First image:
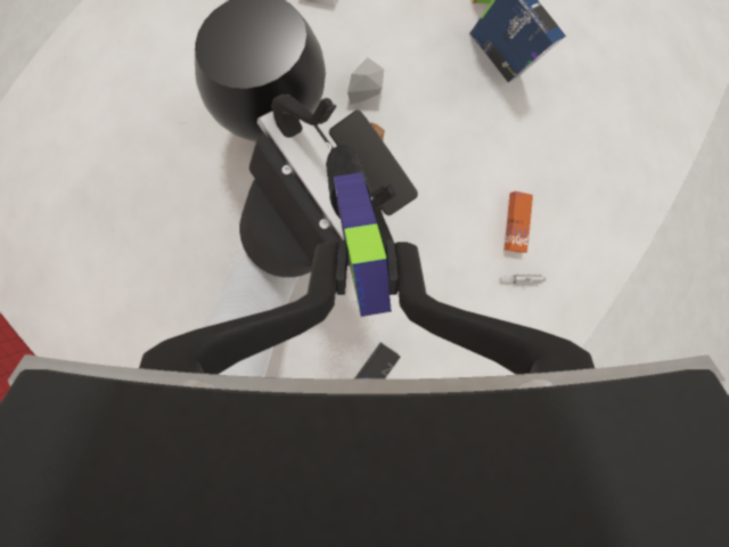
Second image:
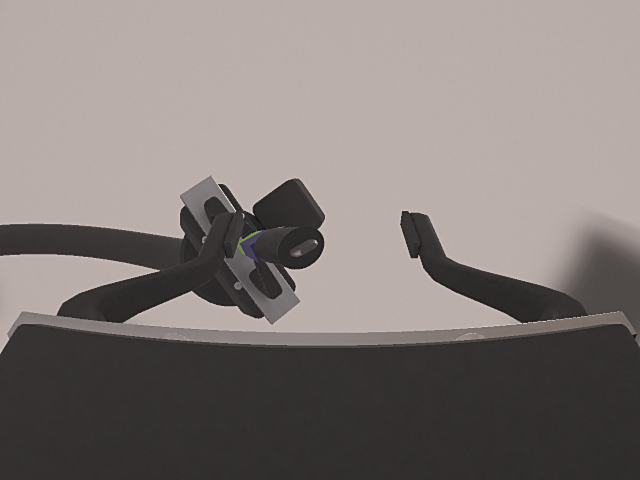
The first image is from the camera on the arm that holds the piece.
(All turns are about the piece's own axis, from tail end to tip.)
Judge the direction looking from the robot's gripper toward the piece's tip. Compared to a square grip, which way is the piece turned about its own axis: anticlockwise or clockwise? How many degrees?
anticlockwise, 7°
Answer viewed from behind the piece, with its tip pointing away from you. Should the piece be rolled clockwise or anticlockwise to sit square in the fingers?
clockwise
